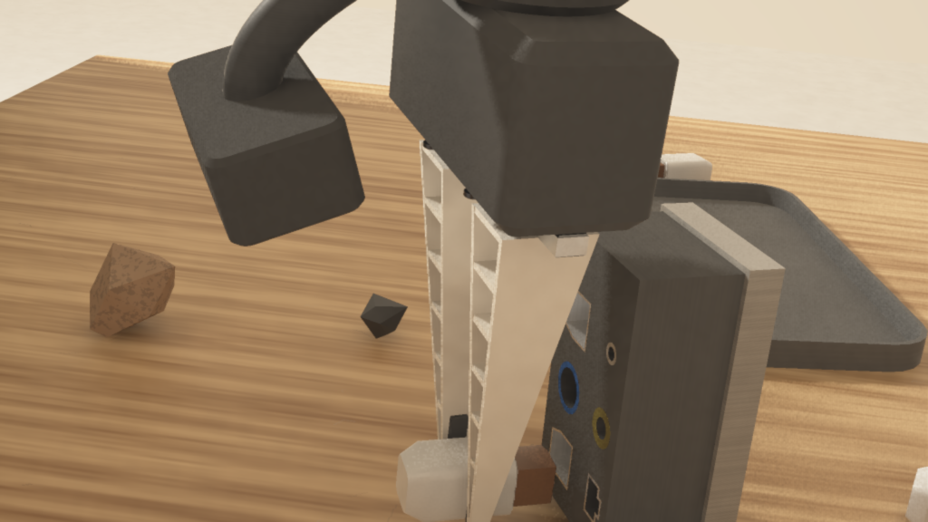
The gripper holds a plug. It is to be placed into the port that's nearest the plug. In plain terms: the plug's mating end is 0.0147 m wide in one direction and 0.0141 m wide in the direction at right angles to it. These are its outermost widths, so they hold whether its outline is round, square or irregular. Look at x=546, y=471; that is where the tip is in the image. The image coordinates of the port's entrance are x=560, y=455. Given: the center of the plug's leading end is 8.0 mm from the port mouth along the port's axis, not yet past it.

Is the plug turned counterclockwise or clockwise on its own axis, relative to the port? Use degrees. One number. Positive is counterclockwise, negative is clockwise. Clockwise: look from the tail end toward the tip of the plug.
-5

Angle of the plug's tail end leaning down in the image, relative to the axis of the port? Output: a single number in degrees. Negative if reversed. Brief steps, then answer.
Tip at x=546, y=471
30 mm back along its center line: x=456, y=478
If it were straight, that would be at x=457, y=481
The difference has a component of 2.5 px up in the image
At about 3.26 px/mm, that's 2.5 / 3.26 = 0.8 mm
Its tail end leans asin(0.8 / 30) = 2° that way, so its tip points down in the image
Answer: -2

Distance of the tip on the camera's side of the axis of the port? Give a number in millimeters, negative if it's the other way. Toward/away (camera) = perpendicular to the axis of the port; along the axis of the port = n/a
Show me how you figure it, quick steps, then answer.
Tip at x=546, y=471, port at x=560, y=455
Gap along the axis ≈ 8.0 mm
Pushed straight in, it lands at x=569, y=468
Its miss has a component of 7.8 px toward the camera
Scale that way ≈ 1.16 px/mm
Offset = 7.8 / 1.16 = 6.7 mm
Answer: 6.7

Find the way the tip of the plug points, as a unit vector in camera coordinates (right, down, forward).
[0.96, -0.03, 0.27]

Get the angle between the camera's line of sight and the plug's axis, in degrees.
71°

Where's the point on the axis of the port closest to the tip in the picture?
x=537, y=457
